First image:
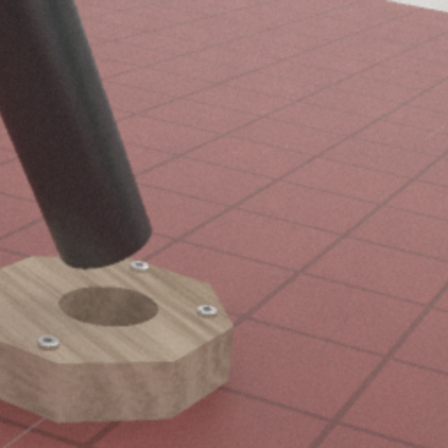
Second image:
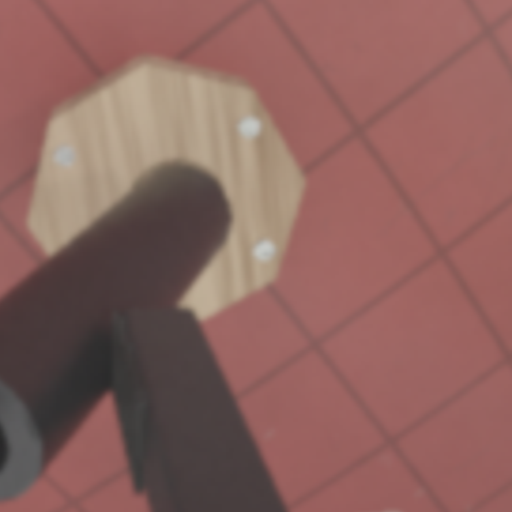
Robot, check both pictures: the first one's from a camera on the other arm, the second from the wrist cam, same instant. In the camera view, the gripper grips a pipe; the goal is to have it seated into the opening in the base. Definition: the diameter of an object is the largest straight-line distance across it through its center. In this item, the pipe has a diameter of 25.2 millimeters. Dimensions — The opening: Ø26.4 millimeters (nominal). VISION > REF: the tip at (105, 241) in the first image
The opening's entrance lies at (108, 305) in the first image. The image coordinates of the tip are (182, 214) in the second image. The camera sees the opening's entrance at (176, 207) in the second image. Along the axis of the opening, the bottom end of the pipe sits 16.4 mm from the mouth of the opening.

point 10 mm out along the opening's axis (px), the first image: (109, 269)
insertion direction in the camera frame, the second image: [0.02, -0.29, 0.96]
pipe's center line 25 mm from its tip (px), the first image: (72, 152)
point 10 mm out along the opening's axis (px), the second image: (179, 220)
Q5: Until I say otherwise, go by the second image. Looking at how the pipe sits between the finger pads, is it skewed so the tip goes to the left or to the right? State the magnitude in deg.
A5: 29 deg right
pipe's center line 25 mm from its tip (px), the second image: (146, 252)
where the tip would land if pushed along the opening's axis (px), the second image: (178, 193)
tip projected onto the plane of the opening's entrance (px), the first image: (104, 300)
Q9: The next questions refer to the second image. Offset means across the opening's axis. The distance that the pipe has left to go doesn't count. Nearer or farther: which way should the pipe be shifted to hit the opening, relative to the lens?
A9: Farther
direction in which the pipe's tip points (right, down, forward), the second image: [0.39, -0.29, 0.87]
